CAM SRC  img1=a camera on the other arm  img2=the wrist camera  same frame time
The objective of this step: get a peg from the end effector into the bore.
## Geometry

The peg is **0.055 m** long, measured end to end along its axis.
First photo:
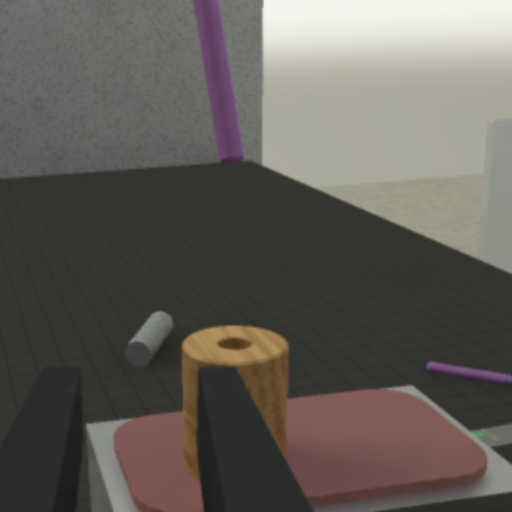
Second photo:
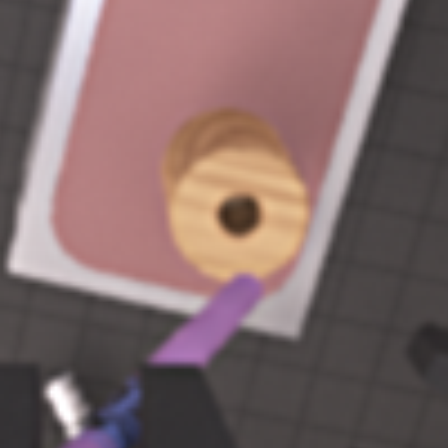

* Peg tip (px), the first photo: (232, 162)
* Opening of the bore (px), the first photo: (234, 342)
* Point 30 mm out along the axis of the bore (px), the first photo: (234, 167)
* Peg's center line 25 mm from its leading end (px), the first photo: (207, 12)
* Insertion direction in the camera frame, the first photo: [0.04, 0.95, 0.32]
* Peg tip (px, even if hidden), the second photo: (246, 288)
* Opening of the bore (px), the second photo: (240, 216)
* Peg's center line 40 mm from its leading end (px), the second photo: (119, 424)
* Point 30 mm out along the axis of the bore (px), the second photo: (267, 296)
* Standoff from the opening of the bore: 30.4 mm
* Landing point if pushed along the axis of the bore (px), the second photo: (222, 208)
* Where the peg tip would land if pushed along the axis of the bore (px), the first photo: (232, 337)
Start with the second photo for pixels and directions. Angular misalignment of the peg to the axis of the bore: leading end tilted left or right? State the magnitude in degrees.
Right, 20°
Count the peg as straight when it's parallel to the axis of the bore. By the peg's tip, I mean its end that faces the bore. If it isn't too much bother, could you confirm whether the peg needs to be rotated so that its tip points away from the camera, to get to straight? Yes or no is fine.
No
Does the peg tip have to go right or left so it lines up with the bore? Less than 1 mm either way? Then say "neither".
Right
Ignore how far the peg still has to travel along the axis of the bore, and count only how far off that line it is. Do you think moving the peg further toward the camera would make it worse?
Yes
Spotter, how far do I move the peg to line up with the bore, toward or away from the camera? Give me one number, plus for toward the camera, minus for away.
-1.7 mm
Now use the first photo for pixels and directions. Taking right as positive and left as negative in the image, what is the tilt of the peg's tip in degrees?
9°
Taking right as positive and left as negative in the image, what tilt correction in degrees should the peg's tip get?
-9°
